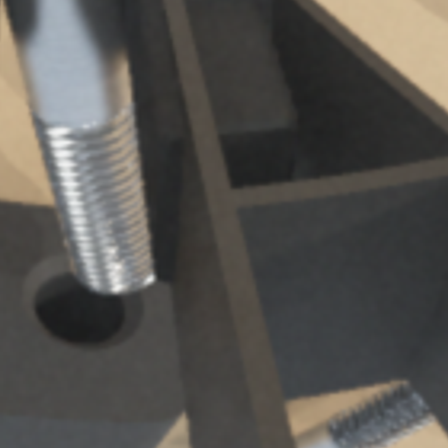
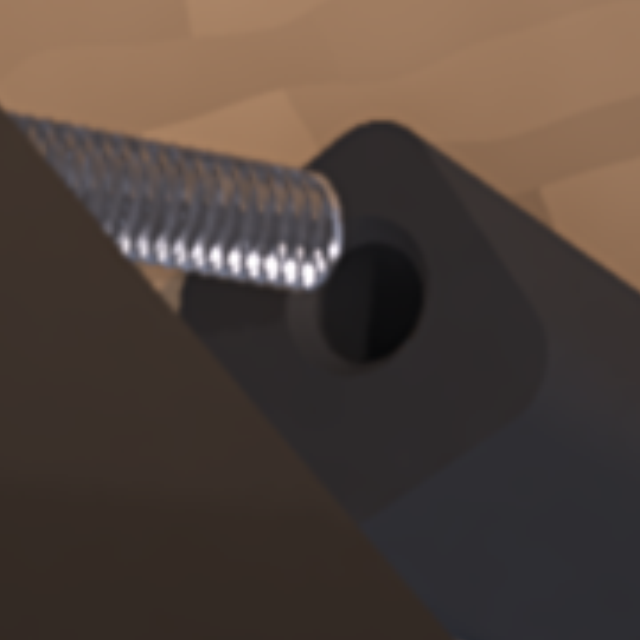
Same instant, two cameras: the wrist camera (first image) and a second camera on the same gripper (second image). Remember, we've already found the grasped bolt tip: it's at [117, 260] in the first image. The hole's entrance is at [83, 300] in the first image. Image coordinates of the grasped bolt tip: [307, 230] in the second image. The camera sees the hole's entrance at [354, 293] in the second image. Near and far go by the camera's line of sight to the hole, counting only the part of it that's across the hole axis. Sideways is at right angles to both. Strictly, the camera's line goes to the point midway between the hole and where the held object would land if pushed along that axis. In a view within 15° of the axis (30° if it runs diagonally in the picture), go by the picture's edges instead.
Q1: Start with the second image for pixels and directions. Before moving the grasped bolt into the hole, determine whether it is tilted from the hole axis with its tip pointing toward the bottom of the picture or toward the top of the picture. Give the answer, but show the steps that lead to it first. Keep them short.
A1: Tip at [307, 230]
20 mm back along its center line: [123, 196]
If it were straight, that would be at [165, 139]
The difference has a component of 71.0 px toward the bottom of the picture
At about 10.55 px/mm, that's 71.0 / 10.55 = 6.7 mm
Its rear end leans asin(6.7 / 20) = 20° that way, so its tip points toward the top of the picture
Final answer: Up

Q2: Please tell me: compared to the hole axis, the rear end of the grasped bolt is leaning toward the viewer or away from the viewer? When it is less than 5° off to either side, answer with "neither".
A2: Away
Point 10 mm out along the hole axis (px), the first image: [102, 262]
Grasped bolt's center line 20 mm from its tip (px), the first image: [99, 174]
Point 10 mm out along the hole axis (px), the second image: [287, 250]
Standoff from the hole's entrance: 9.0 mm
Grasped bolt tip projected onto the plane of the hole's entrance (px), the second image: [367, 269]
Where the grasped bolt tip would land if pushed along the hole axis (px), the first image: [100, 294]
